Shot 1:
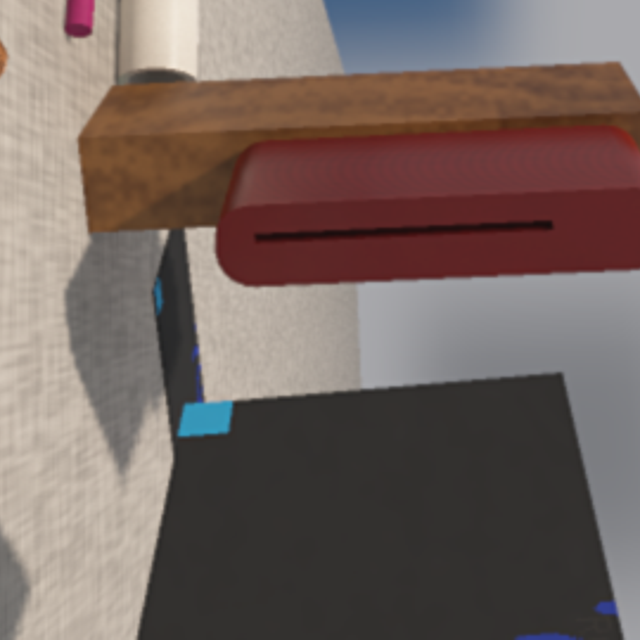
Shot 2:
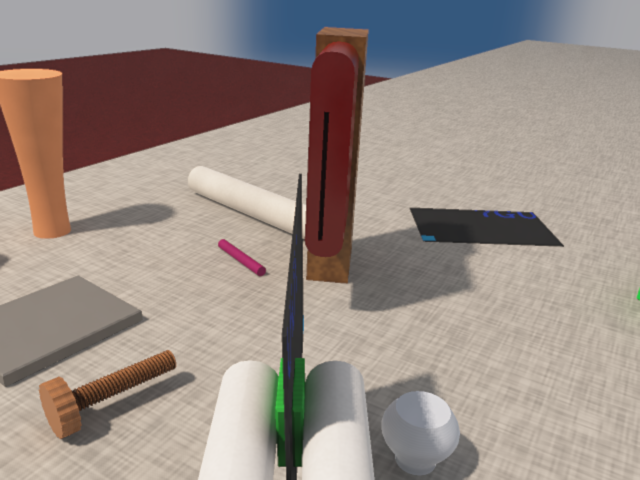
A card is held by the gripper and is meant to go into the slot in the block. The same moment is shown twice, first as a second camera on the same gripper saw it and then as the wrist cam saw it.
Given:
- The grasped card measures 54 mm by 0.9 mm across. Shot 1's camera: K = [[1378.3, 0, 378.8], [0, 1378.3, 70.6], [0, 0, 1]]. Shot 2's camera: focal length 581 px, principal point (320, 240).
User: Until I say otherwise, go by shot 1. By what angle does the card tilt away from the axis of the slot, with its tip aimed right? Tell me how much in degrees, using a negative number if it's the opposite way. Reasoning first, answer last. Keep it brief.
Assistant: Tip at (373, 390)
30 mm back along its center line: (374, 533)
If it were straight, that would be at (372, 512)
The difference has a component of 1.7 px right
At about 8.2 px/mm, that's 1.7 / 8.2 = 0.2 mm
Its back end leans asin(0.2 / 30) = 0° that way
So: 0
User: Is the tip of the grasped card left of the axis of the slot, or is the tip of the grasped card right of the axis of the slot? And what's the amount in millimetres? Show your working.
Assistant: Tip at (373, 390), slot at (403, 231)
Gap along the axis ≈ 60.0 mm
Pushed straight in, it lands at (374, 228)
Its miss has a component of 28.6 px left
Scale that way ≈ 5.42 px/mm
Offset = 28.6 / 5.42 = 5.3 mm
So: 5.3 mm left
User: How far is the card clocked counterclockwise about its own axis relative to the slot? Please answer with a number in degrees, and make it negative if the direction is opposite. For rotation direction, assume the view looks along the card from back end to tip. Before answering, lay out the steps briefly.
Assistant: Across its tip, its midline runs from (194, 405) to (552, 374)
Matched to the slot, that would run from (193, 398) to (553, 381)
So it's rolled about 3° counterclockwise
So: 3
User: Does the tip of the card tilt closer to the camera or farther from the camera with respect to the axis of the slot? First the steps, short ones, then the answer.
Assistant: If it were straight, the card would be seen about 29° from end-on
It's seen about 35° from end-on
Its back end leans 35 - 29 = 6° farther from the camera, so its tip points closer to the camera
So: closer
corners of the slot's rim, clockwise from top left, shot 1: (255, 233), (550, 220), (551, 230), (256, 243)
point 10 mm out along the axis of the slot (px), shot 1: (404, 253)
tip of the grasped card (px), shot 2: (301, 254)
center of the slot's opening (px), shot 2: (323, 179)
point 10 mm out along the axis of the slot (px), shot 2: (320, 187)
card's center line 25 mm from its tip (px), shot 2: (298, 294)
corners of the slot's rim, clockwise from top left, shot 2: (324, 112), (329, 112), (322, 240), (317, 240)
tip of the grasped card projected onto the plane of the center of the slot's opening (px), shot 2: (320, 191)
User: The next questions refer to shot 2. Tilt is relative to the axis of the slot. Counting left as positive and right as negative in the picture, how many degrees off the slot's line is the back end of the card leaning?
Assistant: -6°
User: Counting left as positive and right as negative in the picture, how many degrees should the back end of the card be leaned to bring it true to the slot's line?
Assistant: 6°
